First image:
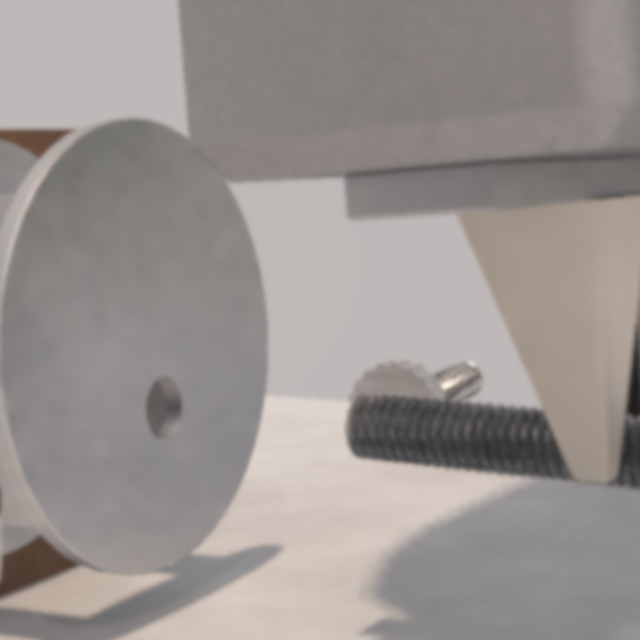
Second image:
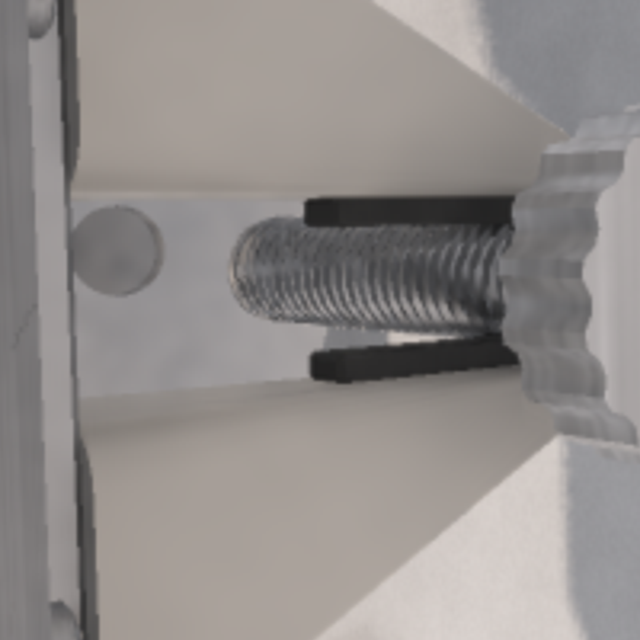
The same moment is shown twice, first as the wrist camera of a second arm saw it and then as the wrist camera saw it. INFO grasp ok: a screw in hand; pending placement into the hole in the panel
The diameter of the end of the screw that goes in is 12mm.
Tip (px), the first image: x=360, y=425
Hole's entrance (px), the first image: x=164, y=408
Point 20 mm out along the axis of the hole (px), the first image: x=251, y=410
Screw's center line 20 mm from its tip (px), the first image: x=464, y=436
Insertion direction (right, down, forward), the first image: [-0.83, 0.04, 0.55]
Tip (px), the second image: x=276, y=268
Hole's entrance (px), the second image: x=118, y=250
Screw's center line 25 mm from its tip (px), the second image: x=404, y=273
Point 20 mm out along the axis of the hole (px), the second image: x=175, y=249
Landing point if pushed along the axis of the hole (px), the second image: x=133, y=267
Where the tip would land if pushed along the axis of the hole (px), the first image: x=158, y=420

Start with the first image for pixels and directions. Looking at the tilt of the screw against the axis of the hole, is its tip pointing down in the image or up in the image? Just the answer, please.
Up

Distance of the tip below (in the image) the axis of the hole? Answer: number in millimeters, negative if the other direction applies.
2.3

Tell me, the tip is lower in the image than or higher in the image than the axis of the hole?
Lower

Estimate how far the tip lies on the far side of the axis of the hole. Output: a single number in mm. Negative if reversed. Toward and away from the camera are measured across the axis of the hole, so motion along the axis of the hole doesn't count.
-2.0

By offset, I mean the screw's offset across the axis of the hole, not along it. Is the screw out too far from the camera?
No

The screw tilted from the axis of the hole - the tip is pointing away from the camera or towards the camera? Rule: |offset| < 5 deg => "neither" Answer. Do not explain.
neither

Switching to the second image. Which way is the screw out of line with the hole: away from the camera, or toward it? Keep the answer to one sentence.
It is out of line away from the camera.
